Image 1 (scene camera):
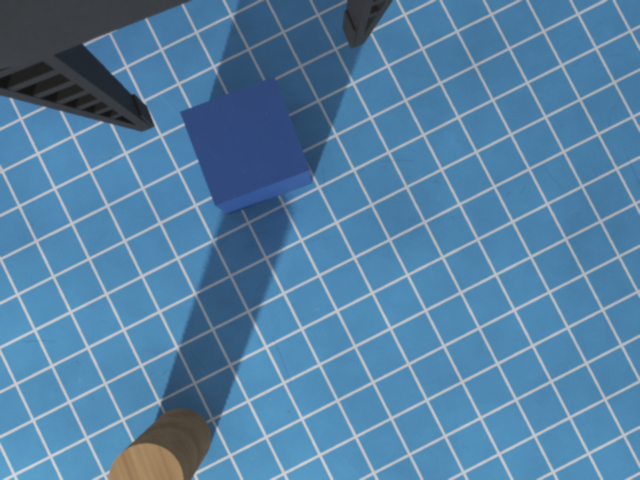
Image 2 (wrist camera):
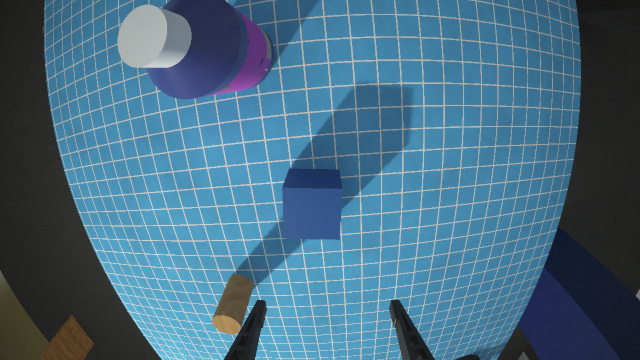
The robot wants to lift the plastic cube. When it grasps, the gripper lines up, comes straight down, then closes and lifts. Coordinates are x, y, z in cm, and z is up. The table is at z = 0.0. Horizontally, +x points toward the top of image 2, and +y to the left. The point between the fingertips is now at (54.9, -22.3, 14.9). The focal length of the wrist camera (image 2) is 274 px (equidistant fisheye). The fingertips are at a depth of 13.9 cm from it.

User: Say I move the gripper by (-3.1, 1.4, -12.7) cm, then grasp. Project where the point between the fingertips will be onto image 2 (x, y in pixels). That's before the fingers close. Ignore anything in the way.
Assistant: (312, 234)

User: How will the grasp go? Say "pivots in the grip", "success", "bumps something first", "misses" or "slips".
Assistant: misses
